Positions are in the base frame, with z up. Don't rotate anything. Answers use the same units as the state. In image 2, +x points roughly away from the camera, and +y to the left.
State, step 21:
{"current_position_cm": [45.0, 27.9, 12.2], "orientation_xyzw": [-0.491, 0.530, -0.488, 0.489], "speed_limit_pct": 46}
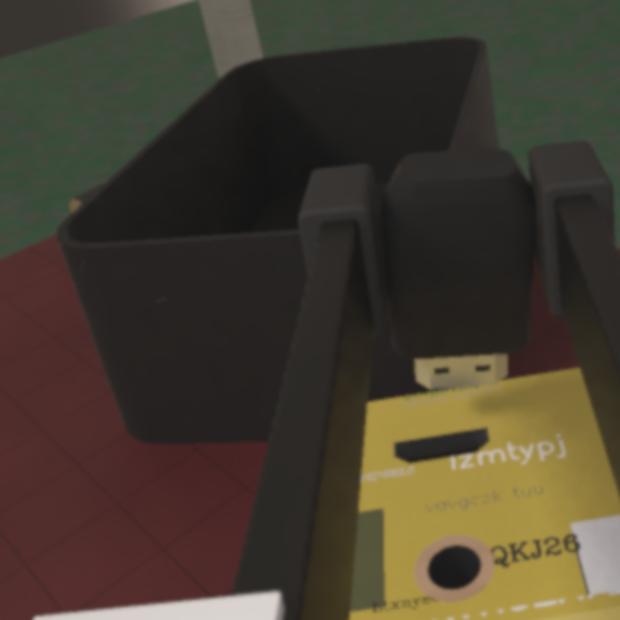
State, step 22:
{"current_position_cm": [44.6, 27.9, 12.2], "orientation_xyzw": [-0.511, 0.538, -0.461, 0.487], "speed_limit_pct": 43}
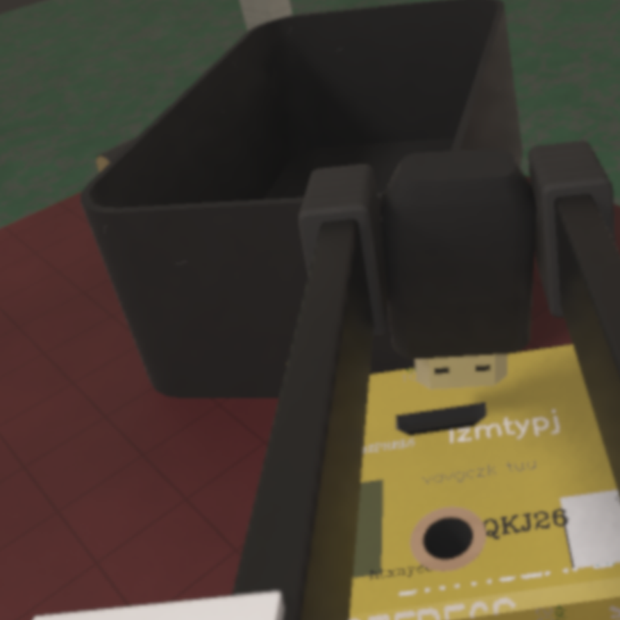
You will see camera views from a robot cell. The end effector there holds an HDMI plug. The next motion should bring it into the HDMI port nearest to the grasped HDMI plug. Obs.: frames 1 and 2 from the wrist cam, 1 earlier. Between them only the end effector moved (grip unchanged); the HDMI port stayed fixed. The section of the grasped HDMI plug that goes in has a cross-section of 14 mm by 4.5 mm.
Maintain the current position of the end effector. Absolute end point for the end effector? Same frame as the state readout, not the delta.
[44.6, 27.9, 12.2]
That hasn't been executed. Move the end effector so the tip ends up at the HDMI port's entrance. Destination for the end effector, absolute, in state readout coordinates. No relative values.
[44.6, 28.3, 11.4]
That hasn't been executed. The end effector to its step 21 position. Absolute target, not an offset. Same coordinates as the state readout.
[45.0, 27.9, 12.2]
